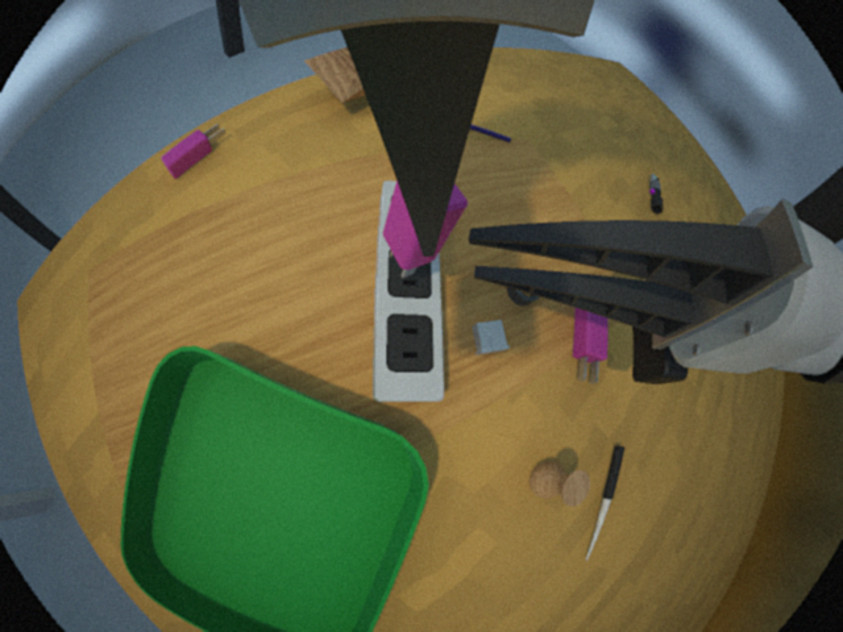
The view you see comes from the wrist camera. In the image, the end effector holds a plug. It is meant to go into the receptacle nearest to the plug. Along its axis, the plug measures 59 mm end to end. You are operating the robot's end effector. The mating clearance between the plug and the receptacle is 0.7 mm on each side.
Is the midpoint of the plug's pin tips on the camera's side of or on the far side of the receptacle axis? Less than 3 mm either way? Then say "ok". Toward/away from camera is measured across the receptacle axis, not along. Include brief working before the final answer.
Tip at (401, 264), receptacle at (410, 272)
Gap along the axis ≈ 12.9 mm
Pushed straight in, it lands at (397, 274)
Its miss has a component of 7.1 px towards the camera
Scale that way ≈ 1.62 px/mm
Offset = 7.1 / 1.62 = 4.4 mm
Answer: camera's side
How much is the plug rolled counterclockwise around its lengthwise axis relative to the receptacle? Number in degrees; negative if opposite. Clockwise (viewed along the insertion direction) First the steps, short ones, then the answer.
Across its tip, its midline runs from (394, 253) to (407, 276)
Matched to the receptacle, that would run from (401, 252) to (401, 276)
So it's rolled about 28° counterclockwise
Answer: 28
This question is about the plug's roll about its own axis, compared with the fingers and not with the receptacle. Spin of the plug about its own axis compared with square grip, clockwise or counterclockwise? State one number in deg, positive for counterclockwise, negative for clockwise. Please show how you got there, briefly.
Across its tip, its midline runs from (394, 253) to (407, 276)
Square in the fingers, that would run from (401, 252) to (401, 276)
So it's rolled about 28° counterclockwise
Answer: 28
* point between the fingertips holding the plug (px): (427, 222)
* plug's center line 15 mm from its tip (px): (407, 249)
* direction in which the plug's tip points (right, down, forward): [-0.25, 0.33, 0.91]
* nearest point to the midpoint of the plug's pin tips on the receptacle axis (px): (414, 261)
